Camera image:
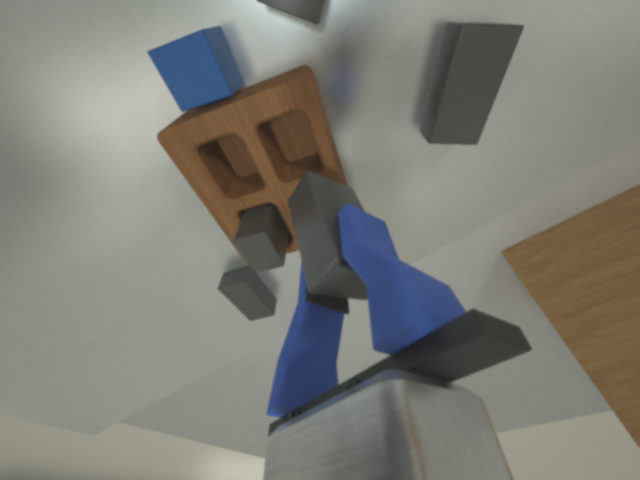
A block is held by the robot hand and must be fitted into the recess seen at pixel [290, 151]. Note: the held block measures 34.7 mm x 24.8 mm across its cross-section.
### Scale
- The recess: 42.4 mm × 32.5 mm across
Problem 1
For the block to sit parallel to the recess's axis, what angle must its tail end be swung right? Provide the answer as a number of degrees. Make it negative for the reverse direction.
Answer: -14

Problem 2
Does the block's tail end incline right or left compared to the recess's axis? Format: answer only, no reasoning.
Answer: Right

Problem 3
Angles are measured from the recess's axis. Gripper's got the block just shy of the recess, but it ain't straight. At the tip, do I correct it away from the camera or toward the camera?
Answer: Away

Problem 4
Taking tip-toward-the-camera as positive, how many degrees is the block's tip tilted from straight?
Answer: 4 degrees

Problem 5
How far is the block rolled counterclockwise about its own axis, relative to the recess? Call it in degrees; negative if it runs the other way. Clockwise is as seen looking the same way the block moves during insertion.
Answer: 42

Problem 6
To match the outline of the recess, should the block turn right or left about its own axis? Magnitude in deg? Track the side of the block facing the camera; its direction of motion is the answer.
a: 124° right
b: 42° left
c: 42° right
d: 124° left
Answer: c

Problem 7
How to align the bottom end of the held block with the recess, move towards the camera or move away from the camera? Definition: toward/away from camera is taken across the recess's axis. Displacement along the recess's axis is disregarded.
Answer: Towards

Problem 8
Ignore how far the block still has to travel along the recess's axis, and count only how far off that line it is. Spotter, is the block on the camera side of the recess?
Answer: No
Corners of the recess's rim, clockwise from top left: (252, 127), (302, 108), (325, 172), (280, 186)
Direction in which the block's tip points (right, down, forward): [-0.22, -0.71, 0.67]
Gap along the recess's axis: 25 mm
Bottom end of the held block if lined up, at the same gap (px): (286, 169)
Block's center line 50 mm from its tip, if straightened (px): (319, 251)
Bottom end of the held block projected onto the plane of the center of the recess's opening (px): (321, 175)
